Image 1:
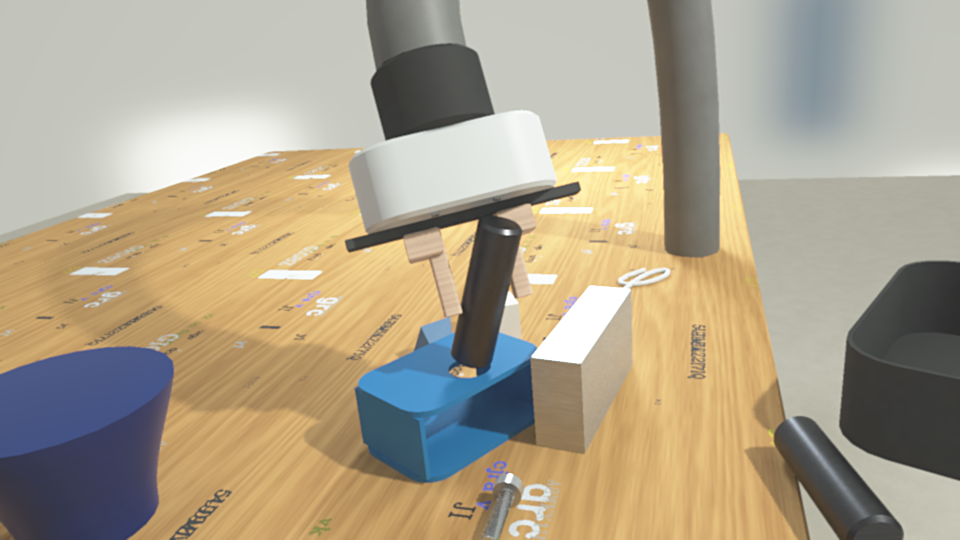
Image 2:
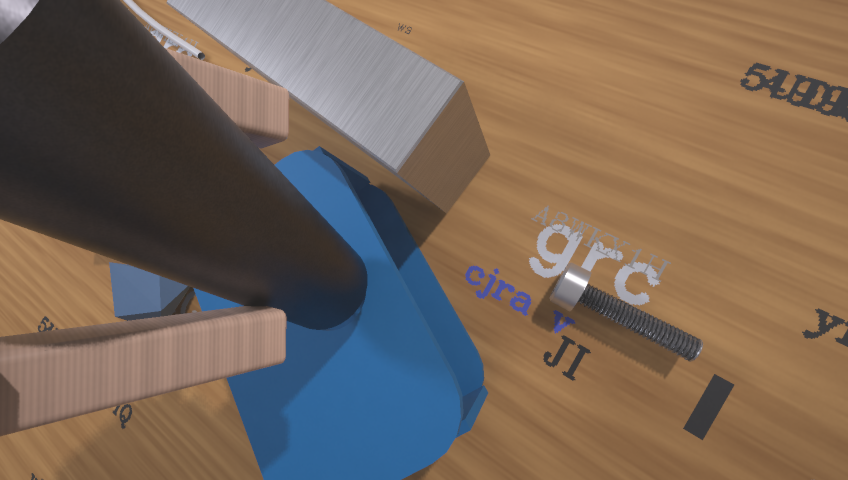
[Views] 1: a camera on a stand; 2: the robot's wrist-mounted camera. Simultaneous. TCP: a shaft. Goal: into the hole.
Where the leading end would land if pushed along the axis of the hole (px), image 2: [340, 286]
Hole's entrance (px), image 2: [328, 288]
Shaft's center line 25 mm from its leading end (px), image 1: [479, 321]
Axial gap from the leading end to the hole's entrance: 7 mm

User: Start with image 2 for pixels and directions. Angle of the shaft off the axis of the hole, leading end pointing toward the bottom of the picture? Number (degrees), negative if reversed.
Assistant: 14.7

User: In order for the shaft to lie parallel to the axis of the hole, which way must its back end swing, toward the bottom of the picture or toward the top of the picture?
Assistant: Down

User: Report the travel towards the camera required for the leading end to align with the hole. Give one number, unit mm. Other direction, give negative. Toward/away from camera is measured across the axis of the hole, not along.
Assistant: -4

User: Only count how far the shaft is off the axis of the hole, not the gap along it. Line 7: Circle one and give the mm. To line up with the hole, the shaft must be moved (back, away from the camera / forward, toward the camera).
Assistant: Back, away from the camera, 4 mm
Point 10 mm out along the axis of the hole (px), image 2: [309, 288]

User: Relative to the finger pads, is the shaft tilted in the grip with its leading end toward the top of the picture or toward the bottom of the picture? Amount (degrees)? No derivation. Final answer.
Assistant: Down, 21.8°
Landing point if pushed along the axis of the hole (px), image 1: [472, 370]
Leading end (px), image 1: [470, 358]

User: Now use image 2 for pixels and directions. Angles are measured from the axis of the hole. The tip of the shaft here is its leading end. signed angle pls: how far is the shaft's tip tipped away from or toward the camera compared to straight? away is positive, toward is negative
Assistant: +7.6°
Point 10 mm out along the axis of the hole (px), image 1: [468, 352]
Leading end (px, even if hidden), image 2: [327, 286]
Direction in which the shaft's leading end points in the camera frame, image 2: [0.16, 0.38, 0.91]
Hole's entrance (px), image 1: [469, 367]
